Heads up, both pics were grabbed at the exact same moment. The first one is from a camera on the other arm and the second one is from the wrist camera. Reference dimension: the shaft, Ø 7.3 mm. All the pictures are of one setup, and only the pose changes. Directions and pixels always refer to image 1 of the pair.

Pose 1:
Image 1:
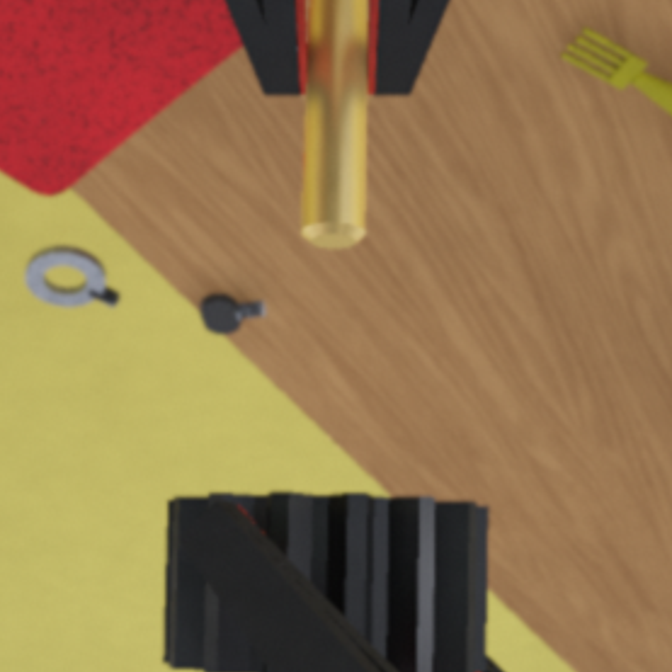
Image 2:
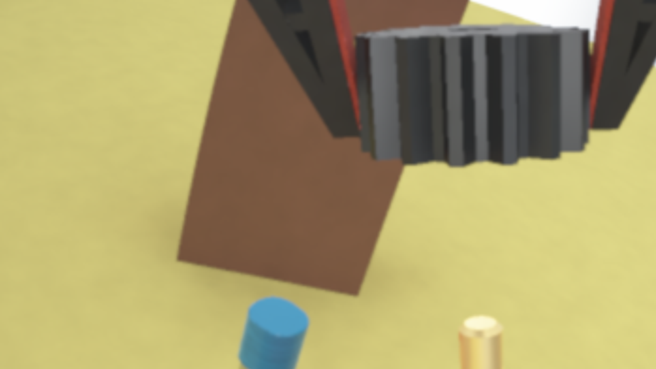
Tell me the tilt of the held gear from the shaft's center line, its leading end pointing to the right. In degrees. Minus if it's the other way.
0

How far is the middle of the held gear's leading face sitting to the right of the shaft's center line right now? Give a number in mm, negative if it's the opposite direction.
0.0

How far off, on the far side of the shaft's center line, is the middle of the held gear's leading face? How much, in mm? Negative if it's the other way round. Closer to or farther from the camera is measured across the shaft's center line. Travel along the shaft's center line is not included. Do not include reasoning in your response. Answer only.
0.0
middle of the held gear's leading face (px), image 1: (328, 505)
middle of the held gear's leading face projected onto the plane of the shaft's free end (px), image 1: (333, 241)

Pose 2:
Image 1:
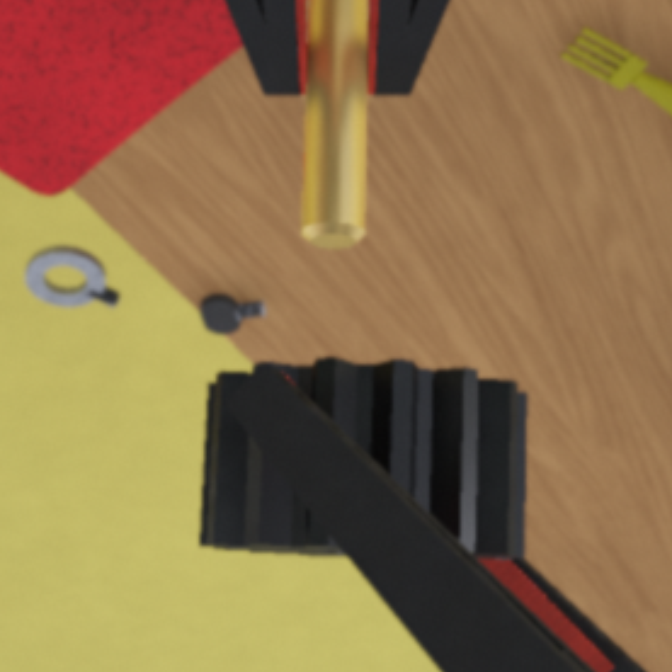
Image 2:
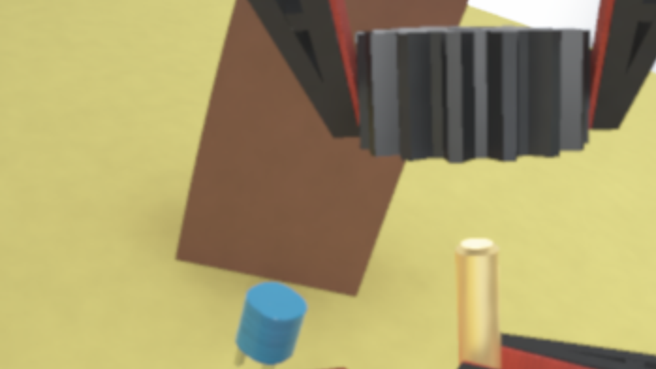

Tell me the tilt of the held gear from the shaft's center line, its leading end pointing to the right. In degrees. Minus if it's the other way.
+1

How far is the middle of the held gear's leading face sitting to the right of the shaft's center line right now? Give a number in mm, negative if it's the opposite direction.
+4.1

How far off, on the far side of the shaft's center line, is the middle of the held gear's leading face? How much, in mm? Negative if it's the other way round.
-1.2
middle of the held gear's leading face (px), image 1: (367, 391)
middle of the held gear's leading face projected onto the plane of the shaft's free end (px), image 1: (369, 238)

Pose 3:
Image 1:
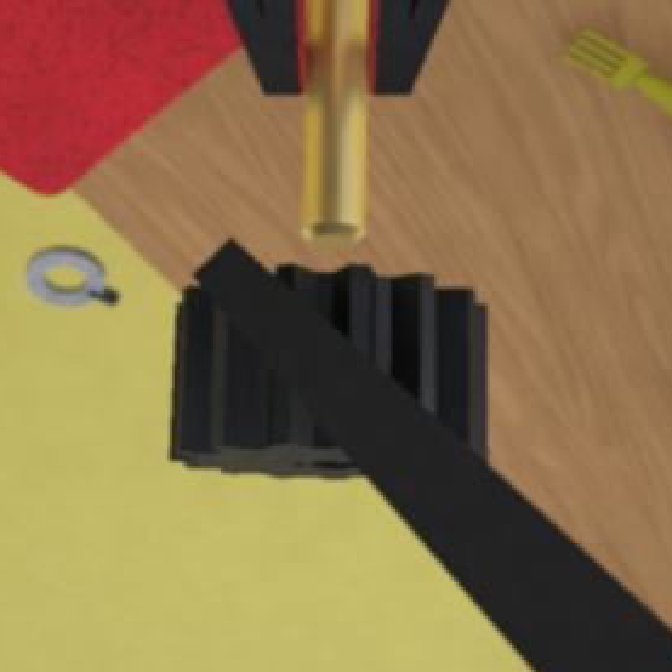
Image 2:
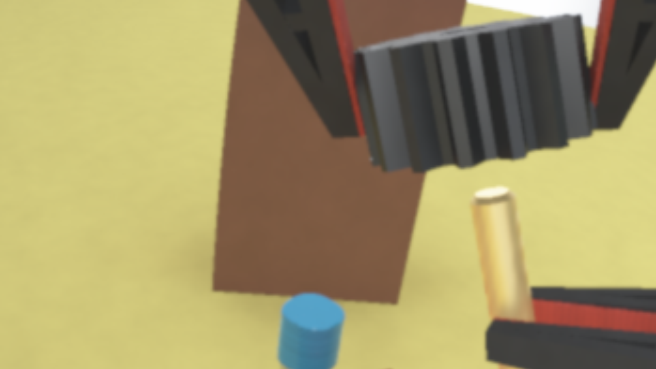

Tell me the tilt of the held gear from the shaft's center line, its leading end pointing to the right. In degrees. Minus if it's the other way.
0

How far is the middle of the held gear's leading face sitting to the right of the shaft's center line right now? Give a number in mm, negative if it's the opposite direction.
0.0

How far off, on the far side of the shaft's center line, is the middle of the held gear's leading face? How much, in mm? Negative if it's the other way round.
-0.1
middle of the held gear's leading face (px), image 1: (331, 308)
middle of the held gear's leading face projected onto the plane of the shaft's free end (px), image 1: (332, 241)

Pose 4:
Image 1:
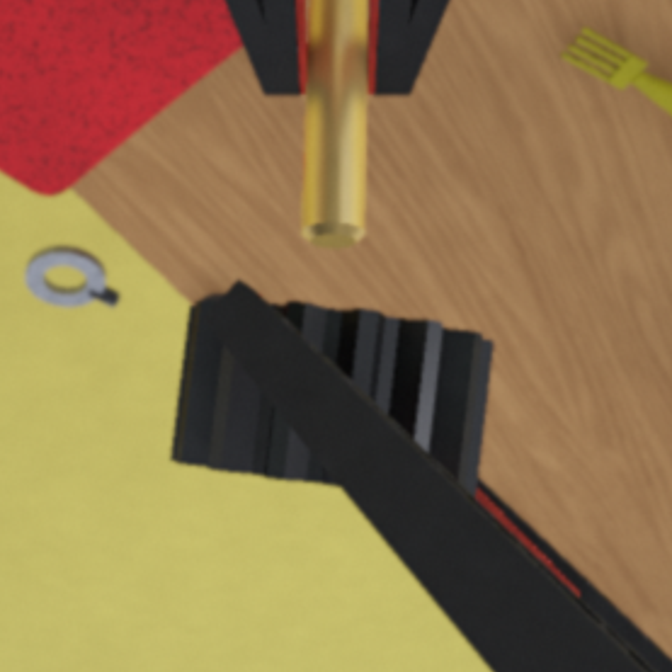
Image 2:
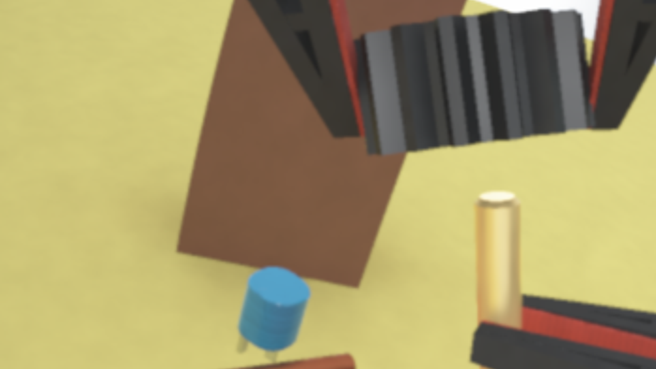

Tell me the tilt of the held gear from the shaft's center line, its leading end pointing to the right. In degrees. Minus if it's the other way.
+6

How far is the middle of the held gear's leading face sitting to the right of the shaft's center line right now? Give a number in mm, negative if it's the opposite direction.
+1.1

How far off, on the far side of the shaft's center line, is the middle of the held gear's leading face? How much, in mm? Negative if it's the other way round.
+2.1
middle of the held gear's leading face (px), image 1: (341, 325)
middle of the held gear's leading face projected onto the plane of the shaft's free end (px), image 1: (343, 247)

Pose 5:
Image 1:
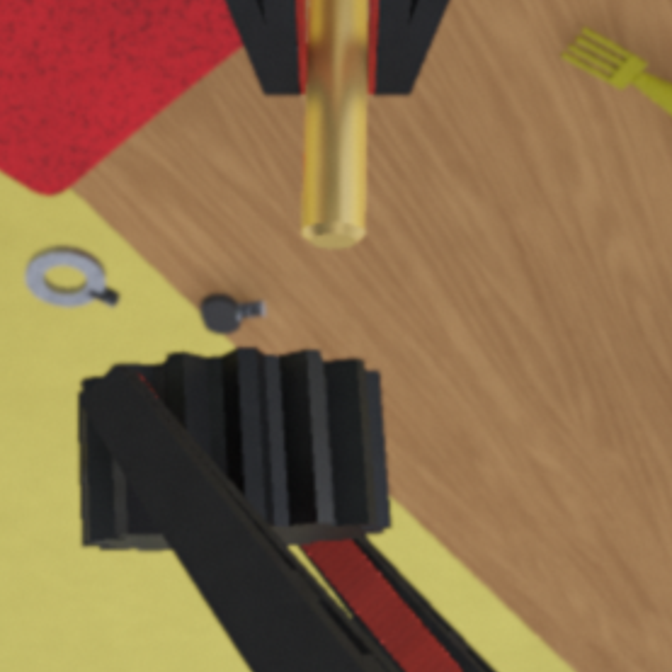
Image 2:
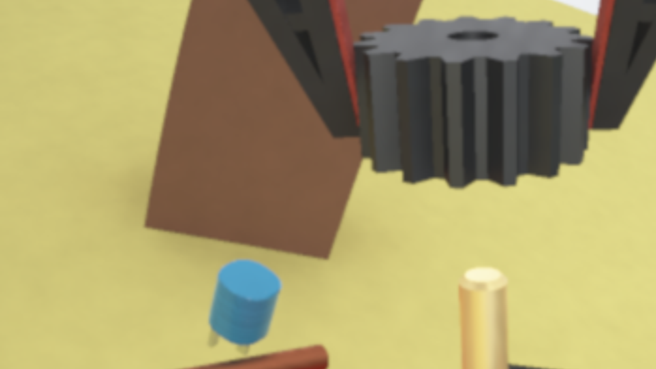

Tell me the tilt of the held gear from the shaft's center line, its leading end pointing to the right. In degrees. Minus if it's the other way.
-5

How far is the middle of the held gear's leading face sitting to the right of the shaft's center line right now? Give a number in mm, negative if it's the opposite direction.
-11.3

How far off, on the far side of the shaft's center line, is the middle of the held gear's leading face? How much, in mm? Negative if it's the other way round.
+4.5
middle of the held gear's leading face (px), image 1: (228, 386)
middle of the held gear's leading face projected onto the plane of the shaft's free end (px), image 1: (234, 250)

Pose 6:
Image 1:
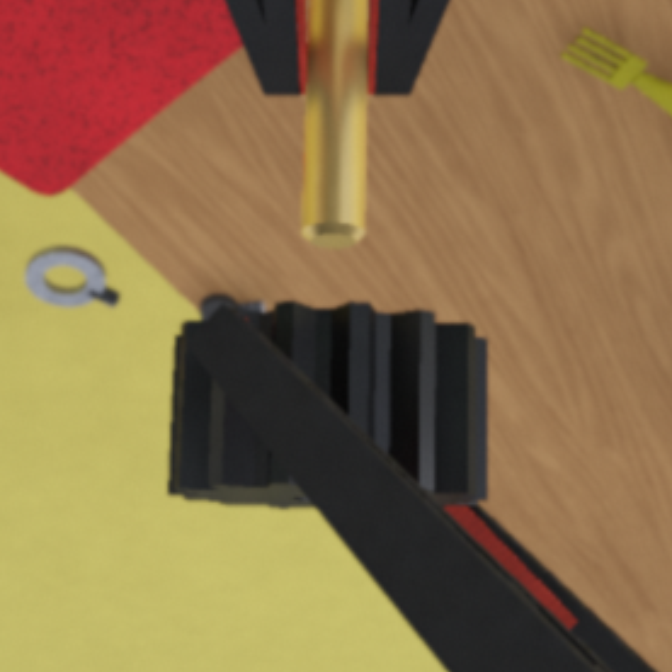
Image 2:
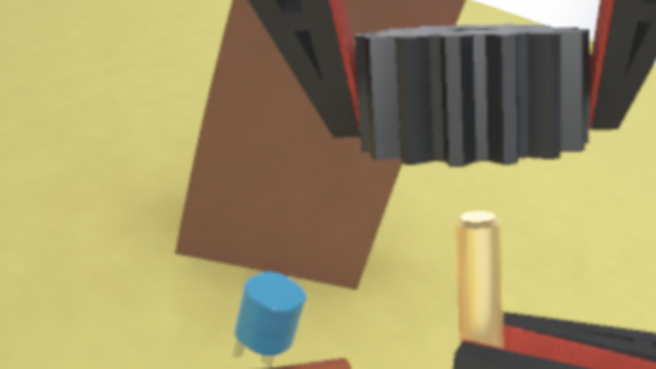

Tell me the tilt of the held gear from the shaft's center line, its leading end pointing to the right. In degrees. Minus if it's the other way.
0

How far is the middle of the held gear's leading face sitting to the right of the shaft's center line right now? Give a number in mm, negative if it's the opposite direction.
0.0

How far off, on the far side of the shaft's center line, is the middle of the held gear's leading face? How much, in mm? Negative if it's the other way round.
+0.1
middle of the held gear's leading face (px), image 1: (330, 341)
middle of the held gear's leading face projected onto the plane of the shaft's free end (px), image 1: (333, 241)
